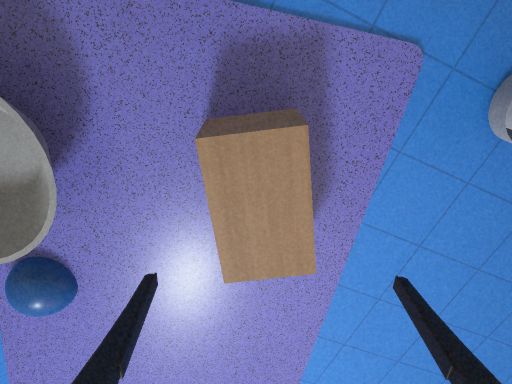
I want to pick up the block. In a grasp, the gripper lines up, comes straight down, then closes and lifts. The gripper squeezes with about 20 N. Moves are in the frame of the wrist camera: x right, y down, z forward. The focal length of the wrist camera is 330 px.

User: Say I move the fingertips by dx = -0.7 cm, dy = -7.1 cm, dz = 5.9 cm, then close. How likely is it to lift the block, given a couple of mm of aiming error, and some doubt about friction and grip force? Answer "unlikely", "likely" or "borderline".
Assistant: borderline
